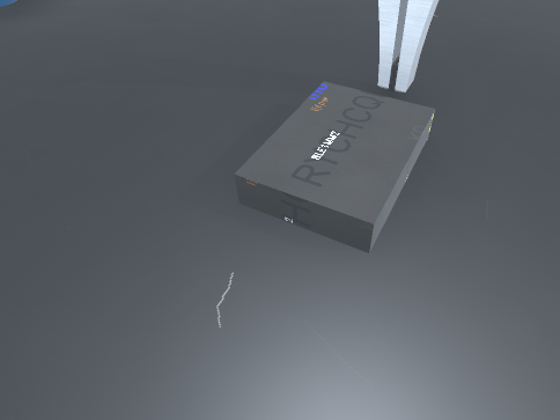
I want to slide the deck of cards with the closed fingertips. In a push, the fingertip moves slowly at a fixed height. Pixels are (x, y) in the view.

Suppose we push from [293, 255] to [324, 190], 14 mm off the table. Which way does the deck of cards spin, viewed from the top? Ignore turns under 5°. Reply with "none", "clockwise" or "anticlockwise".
none
